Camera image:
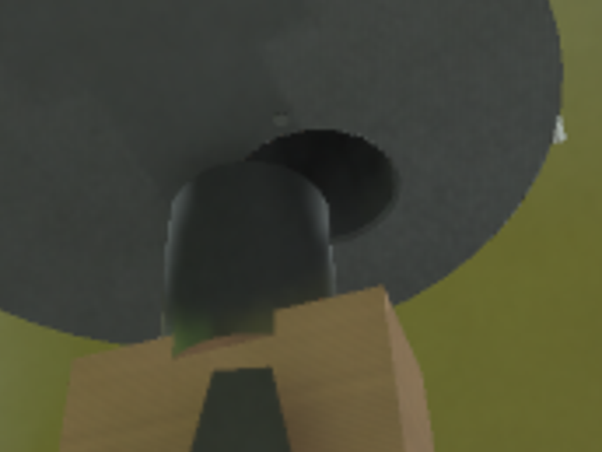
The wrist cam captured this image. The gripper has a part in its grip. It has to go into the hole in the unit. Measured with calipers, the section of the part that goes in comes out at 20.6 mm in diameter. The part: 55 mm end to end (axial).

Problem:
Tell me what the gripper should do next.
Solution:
Shift the part 8.8 mm right and 1.2 mm to the near side. Then slide it straight in.
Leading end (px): x=249, y=214
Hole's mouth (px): x=315, y=191
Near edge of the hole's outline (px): x=315, y=133
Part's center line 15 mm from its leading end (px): x=249, y=311
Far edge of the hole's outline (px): x=316, y=243
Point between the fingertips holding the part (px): x=251, y=435
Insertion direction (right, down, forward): [-0.03, -0.61, 0.79]
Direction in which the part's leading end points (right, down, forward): [-0.03, -0.61, 0.79]
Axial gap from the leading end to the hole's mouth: 2.4 mm
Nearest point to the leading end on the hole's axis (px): x=316, y=204
